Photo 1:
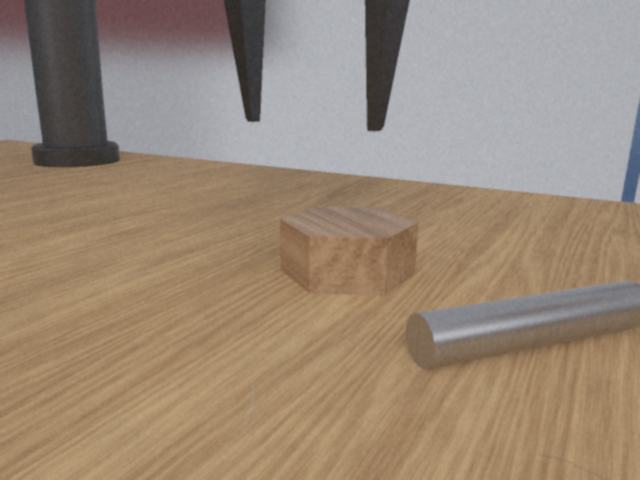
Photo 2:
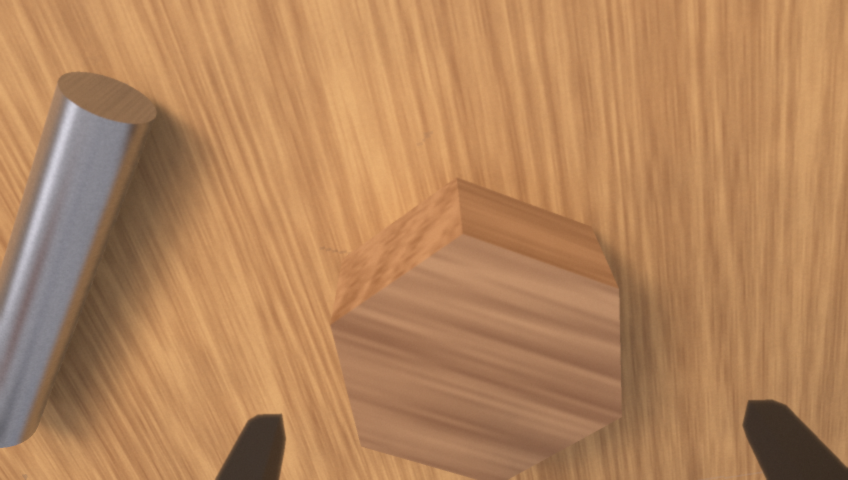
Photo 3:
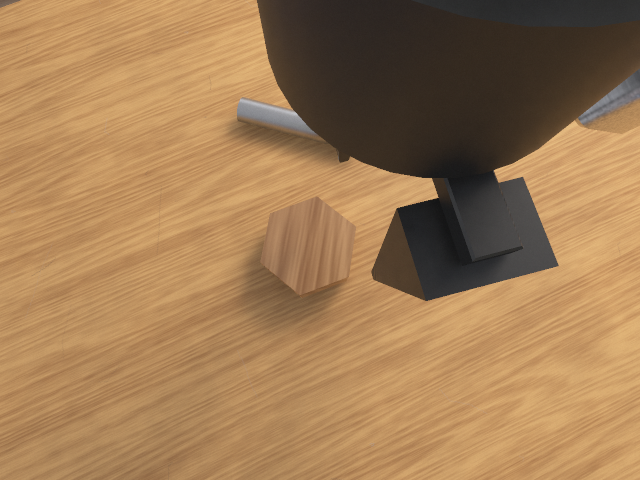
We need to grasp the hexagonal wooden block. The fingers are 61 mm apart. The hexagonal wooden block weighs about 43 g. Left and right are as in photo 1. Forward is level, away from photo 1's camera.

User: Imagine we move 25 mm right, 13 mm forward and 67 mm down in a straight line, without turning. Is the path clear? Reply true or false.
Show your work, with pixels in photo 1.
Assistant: Path of the gripper's tip: [308, 126] to [361, 272]
Height above the table: 71 mm to 3 mm
After 49 mm, a finger hits the hexagonal wooden block at [298, 216].
Answer: false
